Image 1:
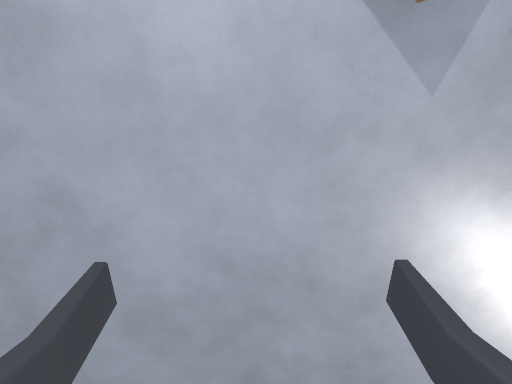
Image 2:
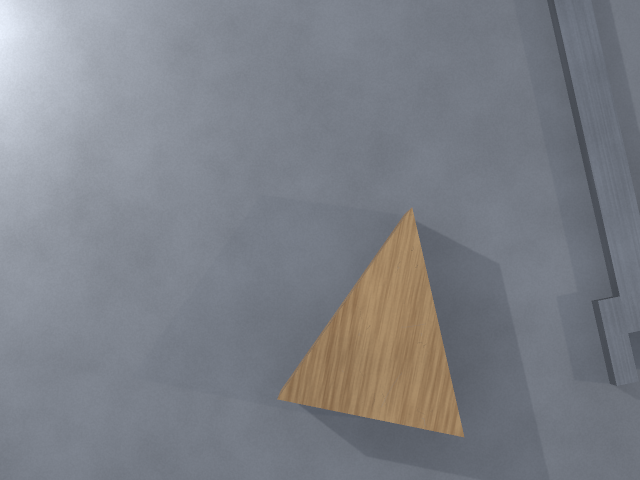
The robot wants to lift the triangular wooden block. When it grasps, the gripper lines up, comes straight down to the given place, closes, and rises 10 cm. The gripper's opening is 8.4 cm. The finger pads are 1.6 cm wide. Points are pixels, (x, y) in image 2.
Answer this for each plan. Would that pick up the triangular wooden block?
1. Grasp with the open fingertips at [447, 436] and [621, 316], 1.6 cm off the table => No
